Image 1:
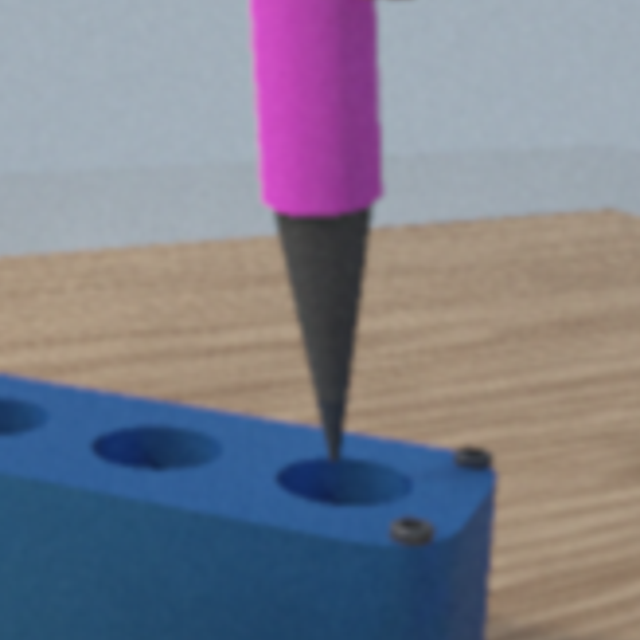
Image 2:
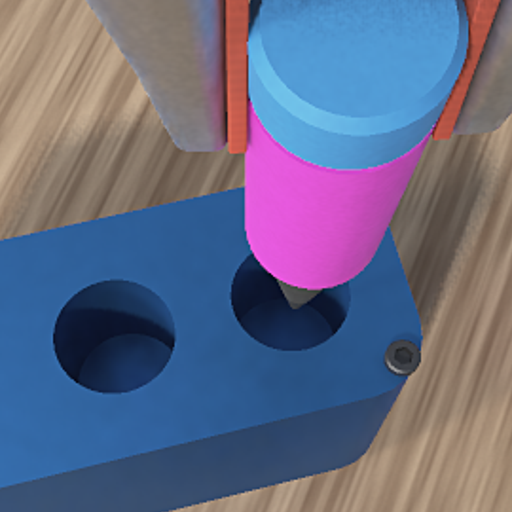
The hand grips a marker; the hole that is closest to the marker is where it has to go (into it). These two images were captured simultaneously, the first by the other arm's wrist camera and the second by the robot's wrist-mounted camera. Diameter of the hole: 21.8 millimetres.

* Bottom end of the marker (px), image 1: (334, 458)
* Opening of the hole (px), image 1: (344, 481)
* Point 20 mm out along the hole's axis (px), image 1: (351, 357)
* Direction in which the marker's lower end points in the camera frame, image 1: [0.06, 0.95, 0.32]
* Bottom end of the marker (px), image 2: (295, 304)
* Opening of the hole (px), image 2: (290, 294)
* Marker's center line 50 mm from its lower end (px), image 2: (319, 199)
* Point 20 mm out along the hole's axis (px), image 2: (297, 243)
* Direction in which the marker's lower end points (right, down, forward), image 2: [-0.01, 0.11, 0.99]
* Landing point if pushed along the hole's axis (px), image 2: (293, 315)
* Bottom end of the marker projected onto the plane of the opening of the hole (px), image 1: (333, 488)
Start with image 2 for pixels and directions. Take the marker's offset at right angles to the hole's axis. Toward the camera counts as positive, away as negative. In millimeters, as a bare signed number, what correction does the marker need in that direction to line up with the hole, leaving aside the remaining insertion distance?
-3.8
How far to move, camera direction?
3.8 mm away from the camera.
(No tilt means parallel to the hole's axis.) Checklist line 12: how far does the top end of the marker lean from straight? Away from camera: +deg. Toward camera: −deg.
-9°
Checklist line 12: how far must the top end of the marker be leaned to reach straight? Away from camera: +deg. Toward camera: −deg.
9°
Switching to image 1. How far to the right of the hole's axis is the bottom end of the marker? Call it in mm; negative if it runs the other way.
-1.7
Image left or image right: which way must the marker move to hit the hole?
Image right
